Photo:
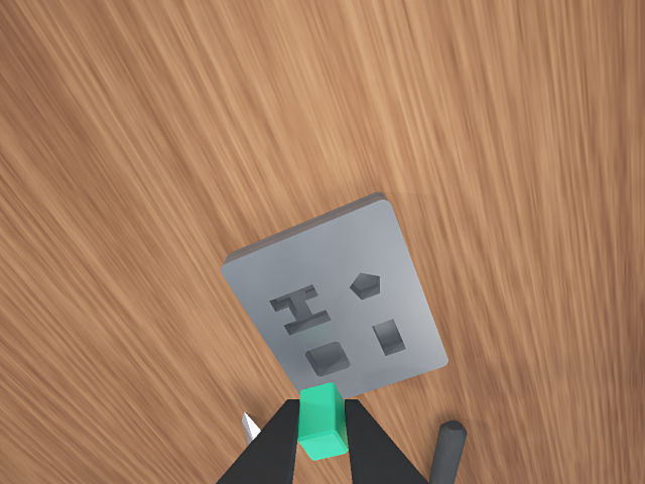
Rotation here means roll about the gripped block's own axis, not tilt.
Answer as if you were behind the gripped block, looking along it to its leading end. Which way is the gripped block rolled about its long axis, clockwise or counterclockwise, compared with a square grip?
counterclockwise

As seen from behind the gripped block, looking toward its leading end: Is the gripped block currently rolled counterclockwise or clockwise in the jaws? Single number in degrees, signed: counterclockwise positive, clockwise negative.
22

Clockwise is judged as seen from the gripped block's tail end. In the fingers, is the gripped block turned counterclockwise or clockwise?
counterclockwise
